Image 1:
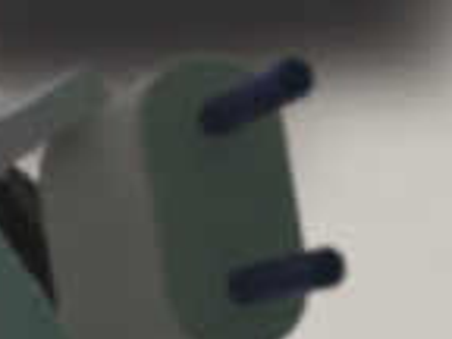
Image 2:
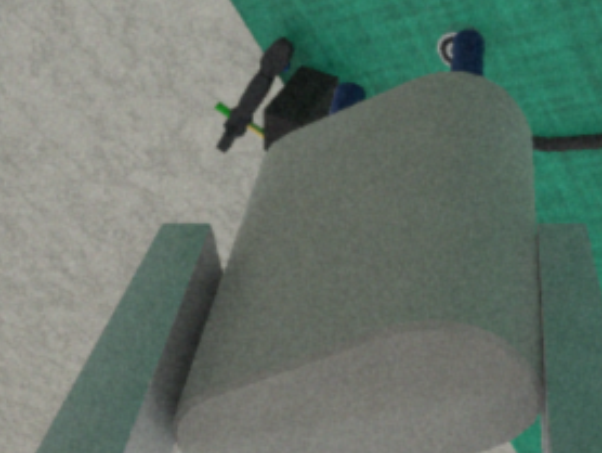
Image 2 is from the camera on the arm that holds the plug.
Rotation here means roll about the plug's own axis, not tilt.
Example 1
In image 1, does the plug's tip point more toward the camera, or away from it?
Toward
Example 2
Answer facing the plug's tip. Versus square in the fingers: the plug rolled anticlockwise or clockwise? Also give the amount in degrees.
Clockwise, 28°
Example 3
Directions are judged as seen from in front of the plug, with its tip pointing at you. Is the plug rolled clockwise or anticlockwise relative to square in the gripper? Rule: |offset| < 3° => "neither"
Clockwise
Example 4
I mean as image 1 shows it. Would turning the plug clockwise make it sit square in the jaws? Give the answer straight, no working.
No
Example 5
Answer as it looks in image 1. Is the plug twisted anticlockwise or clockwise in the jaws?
Clockwise
